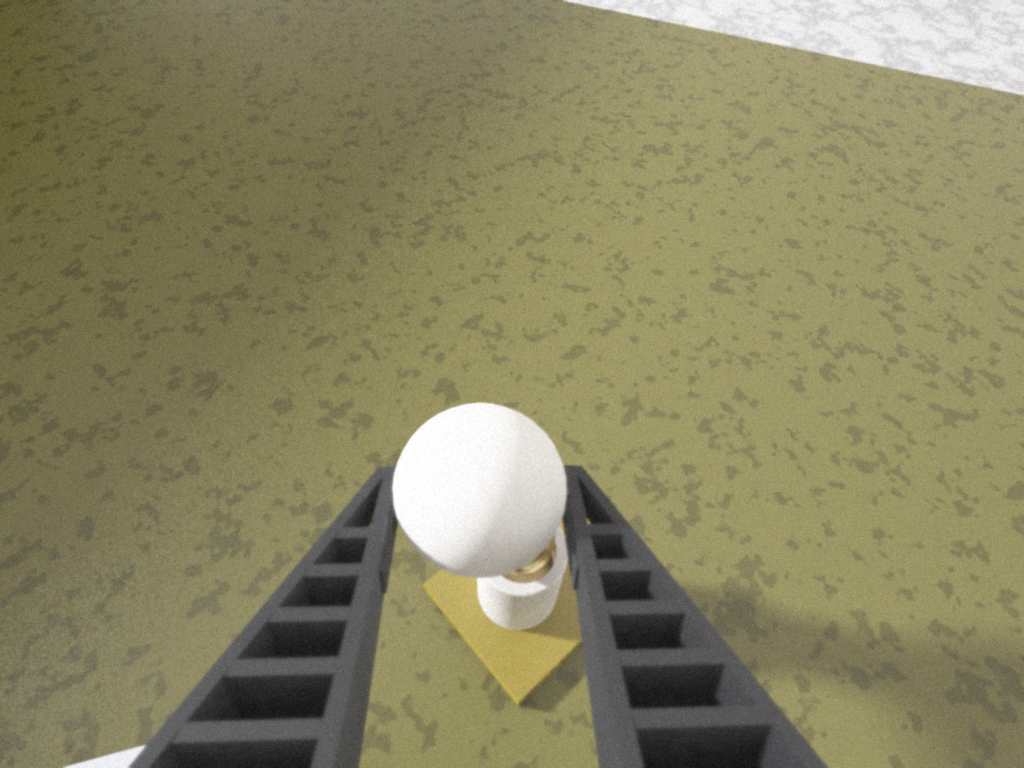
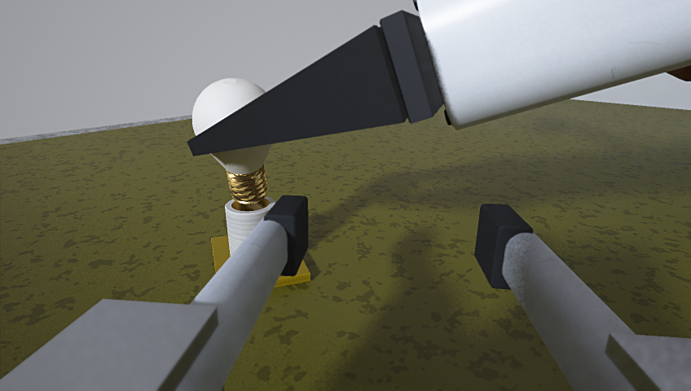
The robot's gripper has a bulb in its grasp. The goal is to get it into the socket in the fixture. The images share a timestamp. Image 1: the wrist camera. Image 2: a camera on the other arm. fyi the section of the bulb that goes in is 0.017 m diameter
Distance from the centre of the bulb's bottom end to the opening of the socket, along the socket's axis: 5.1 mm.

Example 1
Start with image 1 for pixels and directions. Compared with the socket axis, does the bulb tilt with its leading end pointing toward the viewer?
no
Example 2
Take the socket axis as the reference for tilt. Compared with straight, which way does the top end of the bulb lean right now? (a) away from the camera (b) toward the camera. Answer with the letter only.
b
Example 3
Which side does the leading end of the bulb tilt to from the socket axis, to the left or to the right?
right
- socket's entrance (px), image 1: (522, 549)
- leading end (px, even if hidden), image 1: (523, 542)
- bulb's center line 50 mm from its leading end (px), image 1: (461, 464)
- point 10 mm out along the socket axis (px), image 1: (524, 533)
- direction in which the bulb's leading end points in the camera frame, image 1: [0.24, 0.49, 0.84]
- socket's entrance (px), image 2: (250, 203)
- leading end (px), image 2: (249, 193)
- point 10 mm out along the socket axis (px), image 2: (249, 183)
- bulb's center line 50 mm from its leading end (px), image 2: (231, 92)
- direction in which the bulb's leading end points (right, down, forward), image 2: [0.00, 0.78, 0.63]
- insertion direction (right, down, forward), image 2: [-0.01, 0.93, 0.37]
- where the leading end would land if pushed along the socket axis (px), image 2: (250, 203)
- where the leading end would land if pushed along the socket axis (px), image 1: (522, 549)
